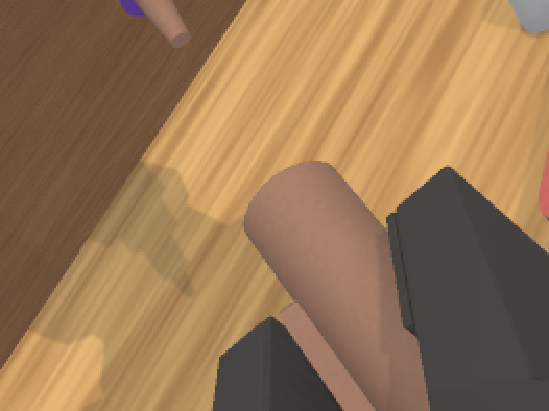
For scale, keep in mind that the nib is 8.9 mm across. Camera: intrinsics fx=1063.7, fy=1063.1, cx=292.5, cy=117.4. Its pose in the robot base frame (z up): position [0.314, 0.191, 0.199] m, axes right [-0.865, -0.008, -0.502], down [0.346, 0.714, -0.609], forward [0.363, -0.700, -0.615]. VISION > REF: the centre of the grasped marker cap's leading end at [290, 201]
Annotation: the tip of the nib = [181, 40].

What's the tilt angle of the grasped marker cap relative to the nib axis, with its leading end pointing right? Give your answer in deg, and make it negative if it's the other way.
-3.3
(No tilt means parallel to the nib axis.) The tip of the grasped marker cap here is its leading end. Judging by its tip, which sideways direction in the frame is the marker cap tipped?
Left
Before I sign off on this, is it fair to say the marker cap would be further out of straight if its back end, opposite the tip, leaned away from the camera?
No
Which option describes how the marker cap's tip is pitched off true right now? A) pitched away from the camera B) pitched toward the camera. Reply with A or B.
A
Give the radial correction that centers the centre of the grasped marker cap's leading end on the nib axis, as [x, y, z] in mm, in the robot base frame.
[0.1, 0.0, -0.2]
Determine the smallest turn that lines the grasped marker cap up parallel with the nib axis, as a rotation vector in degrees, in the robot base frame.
[-6, -4, -4]
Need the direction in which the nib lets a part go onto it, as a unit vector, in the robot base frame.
[0.37, -0.85, 0.38]
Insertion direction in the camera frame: [-0.50, -0.71, 0.49]
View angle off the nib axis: 53.6°
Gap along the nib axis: 2.74 cm
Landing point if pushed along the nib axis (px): [181, 38]
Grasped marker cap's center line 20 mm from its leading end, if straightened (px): [387, 345]
